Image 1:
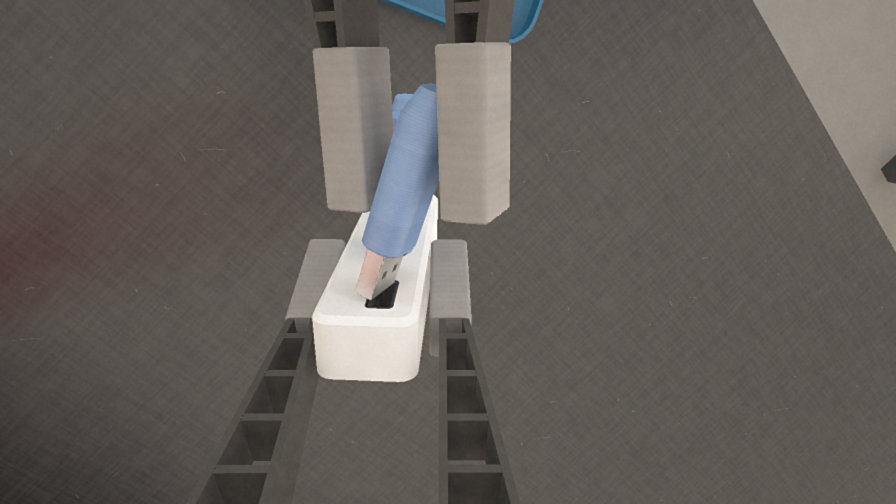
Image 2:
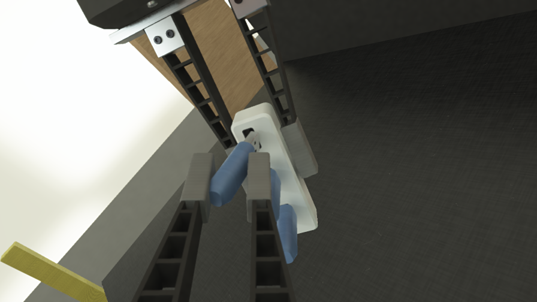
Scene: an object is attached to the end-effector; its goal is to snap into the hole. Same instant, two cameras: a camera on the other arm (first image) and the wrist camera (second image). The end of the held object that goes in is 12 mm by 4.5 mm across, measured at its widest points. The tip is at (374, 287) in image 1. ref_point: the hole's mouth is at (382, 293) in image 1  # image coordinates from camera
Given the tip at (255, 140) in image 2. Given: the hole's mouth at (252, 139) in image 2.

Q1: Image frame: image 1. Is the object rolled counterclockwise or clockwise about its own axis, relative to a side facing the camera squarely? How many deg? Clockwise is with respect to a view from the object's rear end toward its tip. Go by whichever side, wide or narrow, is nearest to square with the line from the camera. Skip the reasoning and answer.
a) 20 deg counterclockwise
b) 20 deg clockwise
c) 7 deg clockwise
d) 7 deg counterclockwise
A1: b

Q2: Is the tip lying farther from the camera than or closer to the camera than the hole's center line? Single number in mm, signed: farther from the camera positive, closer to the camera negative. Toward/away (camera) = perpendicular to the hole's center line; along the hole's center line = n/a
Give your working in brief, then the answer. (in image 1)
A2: Image 1: tip at (374, 287), hole at (382, 293)
Image 2: tip at (255, 140), hole at (252, 139)
Let g be the gap along the axis, d the offset away from image 1's camera, and s the offset to the right in image 1
s ≈ -1.7 mm
In image 1 it looks 1.6 mm out along the axis: 0.88 g + 0.48 d = 1.6
In image 2 it looks 2.0 mm across the axis (right is positive): 0.68 d - 0.73 s = 2.0
Solving: g = 1.2 mm, d = 1.1 mm
Answer: 1.1

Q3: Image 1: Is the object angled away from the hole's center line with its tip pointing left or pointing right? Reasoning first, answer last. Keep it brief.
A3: Tip at (374, 287)
30 mm back along its center line: (412, 171)
If it were straight, that would be at (370, 163)
The difference has a component of 41.5 px right
At about 4.69 px/mm, that's 41.5 / 4.69 = 8.8 mm
Its rear end leans asin(8.8 / 30) = 17° that way, so its tip points left
Answer: left

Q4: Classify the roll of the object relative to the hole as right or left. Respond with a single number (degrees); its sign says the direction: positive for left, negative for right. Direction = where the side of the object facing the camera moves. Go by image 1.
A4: 21

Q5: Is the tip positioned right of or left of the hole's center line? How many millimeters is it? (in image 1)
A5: 1.7 mm left

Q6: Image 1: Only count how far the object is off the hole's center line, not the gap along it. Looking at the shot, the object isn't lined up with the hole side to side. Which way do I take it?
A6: Right

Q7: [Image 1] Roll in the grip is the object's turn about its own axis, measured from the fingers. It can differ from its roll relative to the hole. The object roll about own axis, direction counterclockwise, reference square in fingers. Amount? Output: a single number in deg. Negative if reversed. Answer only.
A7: 3

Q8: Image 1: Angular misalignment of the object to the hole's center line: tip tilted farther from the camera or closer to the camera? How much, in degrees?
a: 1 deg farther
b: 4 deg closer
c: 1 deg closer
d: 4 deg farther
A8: d

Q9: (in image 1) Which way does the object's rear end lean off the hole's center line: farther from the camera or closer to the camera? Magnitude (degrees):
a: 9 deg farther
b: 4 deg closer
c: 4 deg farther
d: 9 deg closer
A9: b

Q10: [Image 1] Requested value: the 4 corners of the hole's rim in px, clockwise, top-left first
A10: (375, 280), (396, 281), (390, 307), (367, 306)

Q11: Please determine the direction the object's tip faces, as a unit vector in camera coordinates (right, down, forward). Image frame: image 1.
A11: [-0.32, 0.85, 0.42]

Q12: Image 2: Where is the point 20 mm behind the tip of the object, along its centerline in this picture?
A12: (240, 161)

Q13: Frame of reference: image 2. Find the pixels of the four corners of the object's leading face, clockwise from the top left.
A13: (250, 130), (258, 132), (259, 150), (252, 148)

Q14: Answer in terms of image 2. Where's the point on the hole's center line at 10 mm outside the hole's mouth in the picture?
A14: (250, 148)

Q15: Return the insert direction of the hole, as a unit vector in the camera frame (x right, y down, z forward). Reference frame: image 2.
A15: [0.06, -0.51, 0.86]

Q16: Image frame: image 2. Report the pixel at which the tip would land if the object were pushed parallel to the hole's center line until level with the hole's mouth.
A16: (255, 139)

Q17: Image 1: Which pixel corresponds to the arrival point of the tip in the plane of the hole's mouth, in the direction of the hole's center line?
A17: (375, 291)
